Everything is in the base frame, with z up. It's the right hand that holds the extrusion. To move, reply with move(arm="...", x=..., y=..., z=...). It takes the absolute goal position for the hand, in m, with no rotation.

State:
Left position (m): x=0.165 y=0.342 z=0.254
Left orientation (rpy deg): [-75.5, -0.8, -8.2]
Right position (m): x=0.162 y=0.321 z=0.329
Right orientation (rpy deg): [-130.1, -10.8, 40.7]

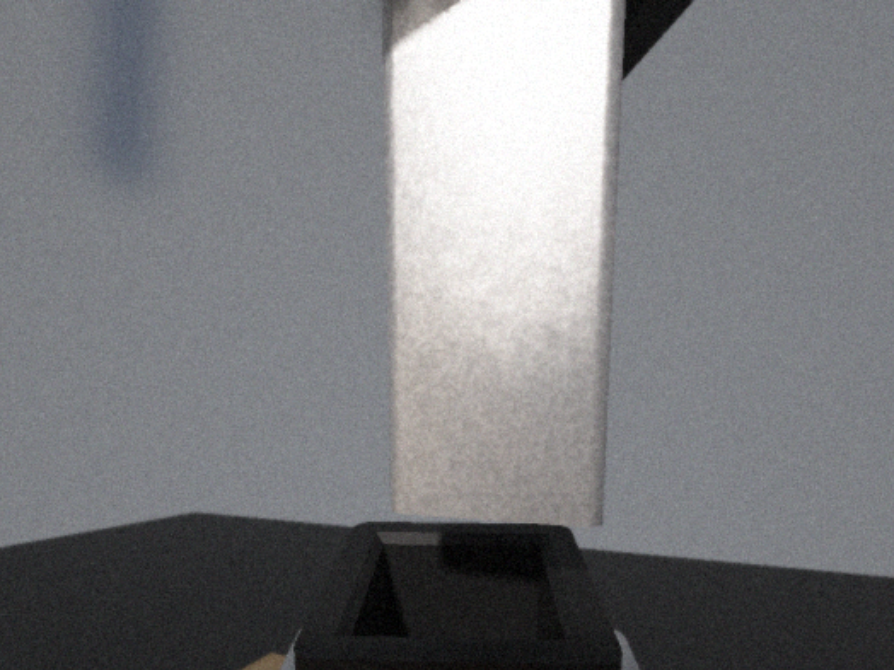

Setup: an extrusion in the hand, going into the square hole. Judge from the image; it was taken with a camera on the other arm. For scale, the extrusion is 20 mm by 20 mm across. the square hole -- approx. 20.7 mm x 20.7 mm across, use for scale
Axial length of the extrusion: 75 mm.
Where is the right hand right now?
x=0.162 y=0.321 z=0.329
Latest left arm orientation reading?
[-75.5, -0.8, -8.2]
